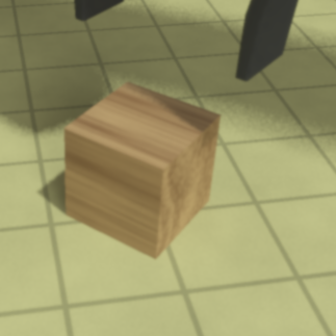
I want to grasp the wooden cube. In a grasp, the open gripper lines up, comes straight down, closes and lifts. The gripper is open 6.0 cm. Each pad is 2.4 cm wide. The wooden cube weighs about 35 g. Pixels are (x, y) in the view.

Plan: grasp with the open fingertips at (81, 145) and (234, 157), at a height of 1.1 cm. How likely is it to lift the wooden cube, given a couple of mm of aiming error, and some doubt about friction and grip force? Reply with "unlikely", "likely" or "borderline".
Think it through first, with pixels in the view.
Way in: clear.
The fingers overlap it by 2.8 cm from their tips.
They meet a corner or a slope.
That's too steep for friction to hold.
Answer: unlikely
